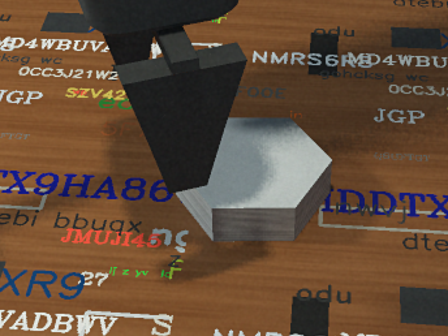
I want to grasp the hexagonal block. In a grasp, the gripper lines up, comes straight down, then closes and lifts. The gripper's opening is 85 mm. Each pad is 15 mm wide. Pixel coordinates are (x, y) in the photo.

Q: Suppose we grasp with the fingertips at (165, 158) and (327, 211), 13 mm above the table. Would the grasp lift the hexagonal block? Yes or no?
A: Yes
